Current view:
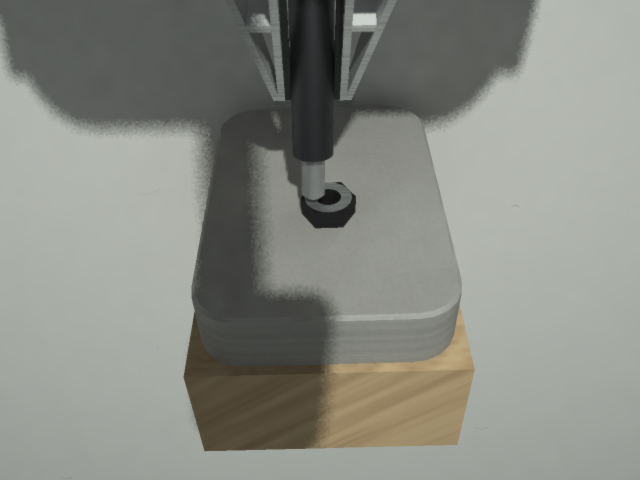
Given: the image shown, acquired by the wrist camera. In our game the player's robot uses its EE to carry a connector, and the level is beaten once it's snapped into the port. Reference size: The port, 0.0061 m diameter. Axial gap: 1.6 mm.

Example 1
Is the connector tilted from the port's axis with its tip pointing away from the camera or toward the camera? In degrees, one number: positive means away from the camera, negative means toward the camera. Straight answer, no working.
-10
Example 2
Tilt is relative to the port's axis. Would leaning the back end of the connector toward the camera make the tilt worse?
No
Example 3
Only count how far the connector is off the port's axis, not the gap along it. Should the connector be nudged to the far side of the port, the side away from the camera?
Yes
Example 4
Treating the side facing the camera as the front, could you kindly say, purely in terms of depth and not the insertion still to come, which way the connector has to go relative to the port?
Toward the back
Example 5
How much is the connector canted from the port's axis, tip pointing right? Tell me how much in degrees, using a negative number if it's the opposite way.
-1
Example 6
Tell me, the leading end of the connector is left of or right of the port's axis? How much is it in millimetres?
Left, 3.5 mm
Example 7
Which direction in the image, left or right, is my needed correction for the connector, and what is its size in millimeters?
Right, 3.5 mm
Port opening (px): (328, 197)
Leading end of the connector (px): (313, 195)
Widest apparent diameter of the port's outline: 25 px
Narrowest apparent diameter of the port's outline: 16 px
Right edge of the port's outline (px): (341, 196)
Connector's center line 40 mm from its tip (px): (311, 21)
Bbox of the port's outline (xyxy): [315, 189, 341, 205]
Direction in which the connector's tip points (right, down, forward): [0.01, 0.84, 0.55]
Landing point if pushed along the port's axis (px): (313, 201)
